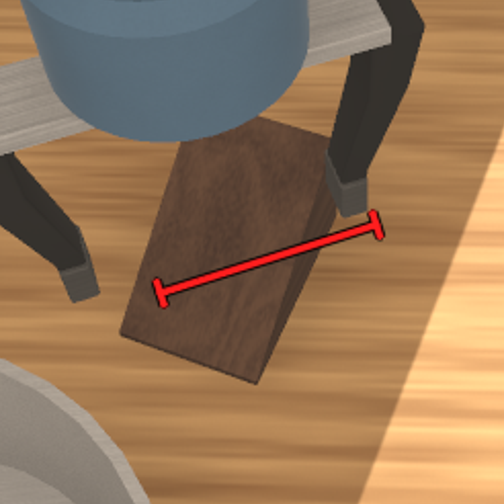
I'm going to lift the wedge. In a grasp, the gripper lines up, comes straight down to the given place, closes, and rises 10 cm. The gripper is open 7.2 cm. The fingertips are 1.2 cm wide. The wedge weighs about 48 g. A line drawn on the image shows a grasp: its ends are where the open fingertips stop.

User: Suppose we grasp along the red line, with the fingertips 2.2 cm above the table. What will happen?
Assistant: It slips out of the fingers as they lift.
